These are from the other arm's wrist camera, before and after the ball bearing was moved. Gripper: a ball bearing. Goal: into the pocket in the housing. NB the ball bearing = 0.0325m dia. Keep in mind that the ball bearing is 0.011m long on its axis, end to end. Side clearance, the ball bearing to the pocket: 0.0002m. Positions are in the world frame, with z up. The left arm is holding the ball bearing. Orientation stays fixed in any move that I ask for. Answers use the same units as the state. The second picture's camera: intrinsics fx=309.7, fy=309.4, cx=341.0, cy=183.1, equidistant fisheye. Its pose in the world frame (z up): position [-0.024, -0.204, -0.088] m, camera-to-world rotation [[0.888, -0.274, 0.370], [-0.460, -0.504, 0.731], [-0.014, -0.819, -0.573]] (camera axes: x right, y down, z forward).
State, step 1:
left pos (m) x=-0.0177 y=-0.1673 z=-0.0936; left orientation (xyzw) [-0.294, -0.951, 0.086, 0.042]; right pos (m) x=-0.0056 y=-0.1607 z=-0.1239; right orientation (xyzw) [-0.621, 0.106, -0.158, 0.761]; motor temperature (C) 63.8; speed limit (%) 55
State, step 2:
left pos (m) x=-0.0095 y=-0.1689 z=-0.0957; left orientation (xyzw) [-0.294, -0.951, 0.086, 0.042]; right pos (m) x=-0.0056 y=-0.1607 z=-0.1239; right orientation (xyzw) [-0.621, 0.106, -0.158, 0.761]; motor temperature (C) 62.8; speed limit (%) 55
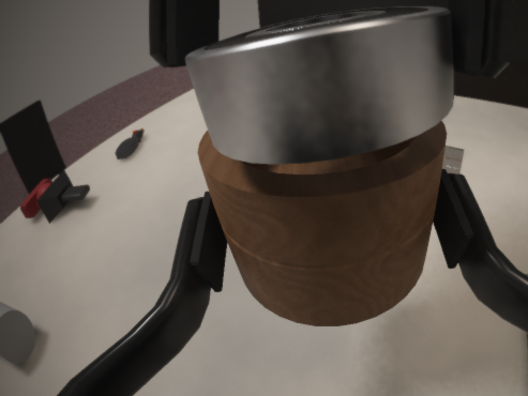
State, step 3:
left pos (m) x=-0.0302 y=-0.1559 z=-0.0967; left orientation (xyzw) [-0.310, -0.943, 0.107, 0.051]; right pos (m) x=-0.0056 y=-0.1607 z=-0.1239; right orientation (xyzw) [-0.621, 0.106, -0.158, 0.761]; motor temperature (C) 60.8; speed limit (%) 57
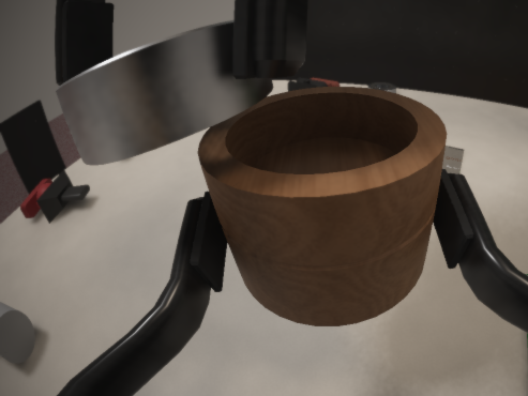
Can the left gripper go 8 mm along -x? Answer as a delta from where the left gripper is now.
x=-0.0080 y=0.0000 z=0.0000
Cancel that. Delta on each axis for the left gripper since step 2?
x=-0.0207 y=0.0130 z=-0.0010
